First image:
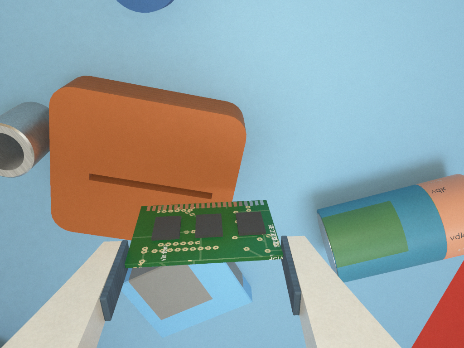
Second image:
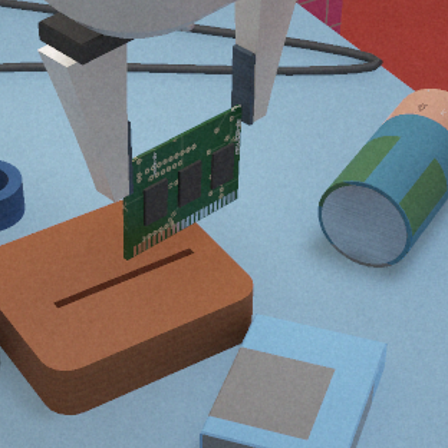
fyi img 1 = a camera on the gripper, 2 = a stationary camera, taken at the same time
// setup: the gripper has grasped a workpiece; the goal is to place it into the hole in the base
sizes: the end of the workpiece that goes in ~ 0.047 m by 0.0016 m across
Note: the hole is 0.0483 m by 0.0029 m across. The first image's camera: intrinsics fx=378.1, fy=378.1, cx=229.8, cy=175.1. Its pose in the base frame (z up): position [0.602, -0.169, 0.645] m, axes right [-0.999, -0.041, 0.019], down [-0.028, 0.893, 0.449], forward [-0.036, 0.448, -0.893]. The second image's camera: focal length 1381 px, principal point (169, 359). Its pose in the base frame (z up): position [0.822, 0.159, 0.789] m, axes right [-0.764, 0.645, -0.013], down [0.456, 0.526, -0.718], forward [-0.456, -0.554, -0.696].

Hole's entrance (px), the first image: (151, 186)
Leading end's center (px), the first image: (204, 204)
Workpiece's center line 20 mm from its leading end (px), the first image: (204, 234)
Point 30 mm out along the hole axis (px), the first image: (136, 230)
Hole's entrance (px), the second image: (125, 277)
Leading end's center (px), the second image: (182, 228)
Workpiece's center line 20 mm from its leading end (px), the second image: (183, 173)
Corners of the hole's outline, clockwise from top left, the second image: (53, 302), (189, 248), (194, 253), (57, 308)
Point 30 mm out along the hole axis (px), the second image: (121, 199)
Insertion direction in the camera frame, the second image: [0.01, 0.72, 0.70]
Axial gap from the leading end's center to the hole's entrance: 9.2 mm
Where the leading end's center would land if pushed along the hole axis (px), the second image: (182, 251)
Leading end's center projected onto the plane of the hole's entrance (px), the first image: (205, 192)
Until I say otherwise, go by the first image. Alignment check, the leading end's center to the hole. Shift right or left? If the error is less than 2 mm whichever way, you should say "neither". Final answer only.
Left
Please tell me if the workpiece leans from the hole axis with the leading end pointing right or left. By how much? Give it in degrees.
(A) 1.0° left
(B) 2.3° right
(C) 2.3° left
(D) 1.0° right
C
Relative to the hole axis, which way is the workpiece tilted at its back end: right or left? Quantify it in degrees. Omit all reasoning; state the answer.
2.3° right
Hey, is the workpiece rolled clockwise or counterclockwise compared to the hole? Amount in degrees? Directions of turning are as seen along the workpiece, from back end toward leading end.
12.2° counterclockwise
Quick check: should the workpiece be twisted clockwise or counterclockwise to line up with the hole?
clockwise
